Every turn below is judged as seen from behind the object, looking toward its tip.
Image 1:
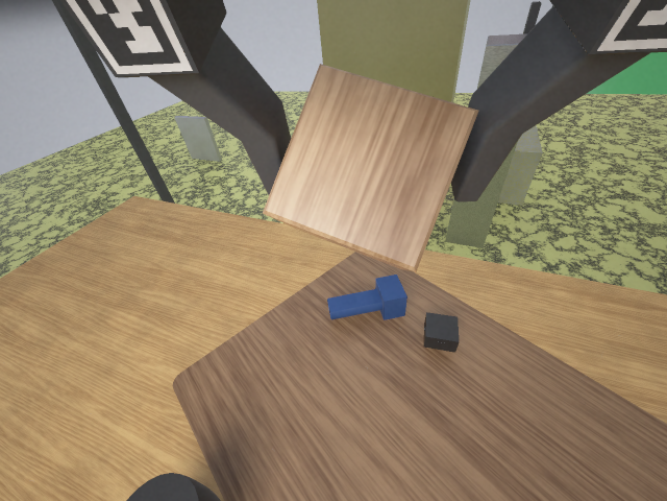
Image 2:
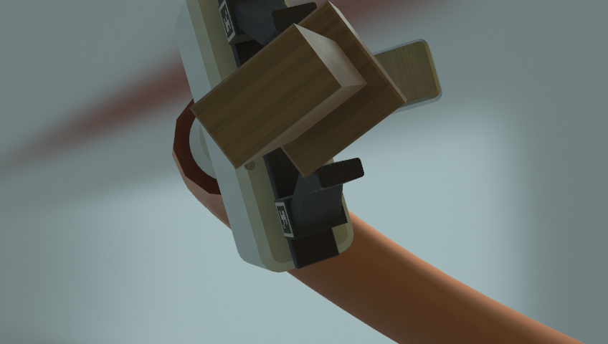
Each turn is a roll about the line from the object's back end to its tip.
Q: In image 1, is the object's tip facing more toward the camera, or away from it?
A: away

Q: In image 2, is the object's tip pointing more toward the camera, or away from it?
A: toward

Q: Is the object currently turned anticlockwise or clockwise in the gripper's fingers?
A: clockwise
